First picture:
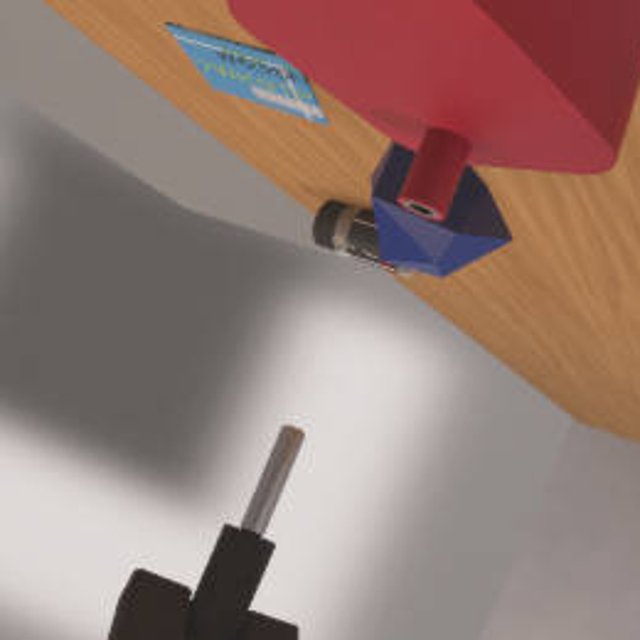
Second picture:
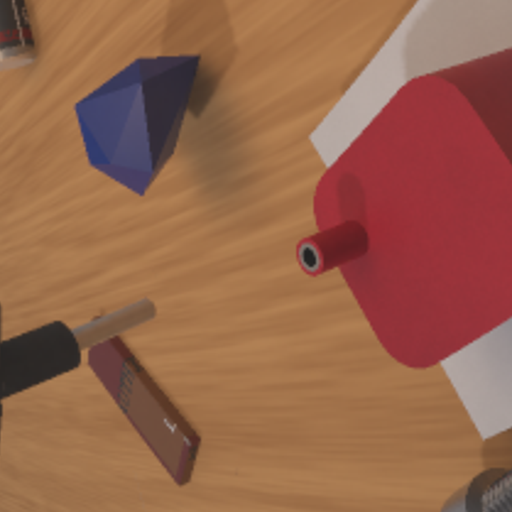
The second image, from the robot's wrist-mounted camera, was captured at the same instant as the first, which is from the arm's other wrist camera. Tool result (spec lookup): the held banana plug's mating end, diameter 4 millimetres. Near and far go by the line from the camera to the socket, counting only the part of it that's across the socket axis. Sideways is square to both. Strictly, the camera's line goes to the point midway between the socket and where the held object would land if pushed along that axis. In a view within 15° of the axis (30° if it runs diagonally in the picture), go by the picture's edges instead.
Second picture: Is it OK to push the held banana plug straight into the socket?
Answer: Not yet. Tilt the held banana plug's rear end 5° up in the image and 6° farther from the camera, pivoting on its tip. Move the held banana plug 1.3 mm down in the image and 6.8 mm farther from the camera. Then slide it straight in.
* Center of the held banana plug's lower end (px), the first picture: [295, 427]
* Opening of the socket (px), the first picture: [420, 209]
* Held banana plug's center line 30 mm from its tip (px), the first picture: [220, 603]
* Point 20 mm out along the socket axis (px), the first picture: [375, 319]
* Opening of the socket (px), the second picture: [309, 257]
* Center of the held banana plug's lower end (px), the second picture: [151, 307]
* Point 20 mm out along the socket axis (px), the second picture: [231, 286]
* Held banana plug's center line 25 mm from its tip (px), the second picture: [28, 359]
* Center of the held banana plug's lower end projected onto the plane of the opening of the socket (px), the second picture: [326, 243]
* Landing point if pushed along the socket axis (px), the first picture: [396, 191]
